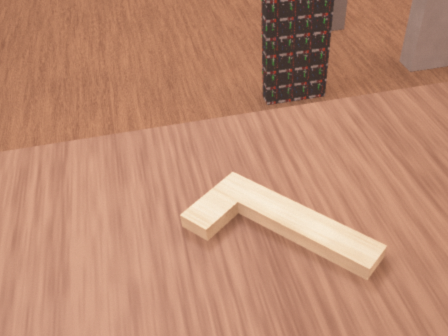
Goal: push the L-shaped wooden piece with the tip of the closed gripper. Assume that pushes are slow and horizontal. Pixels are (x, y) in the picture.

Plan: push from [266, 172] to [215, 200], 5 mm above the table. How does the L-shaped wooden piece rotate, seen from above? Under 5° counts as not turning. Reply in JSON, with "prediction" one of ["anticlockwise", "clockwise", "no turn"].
{"prediction": "anticlockwise"}
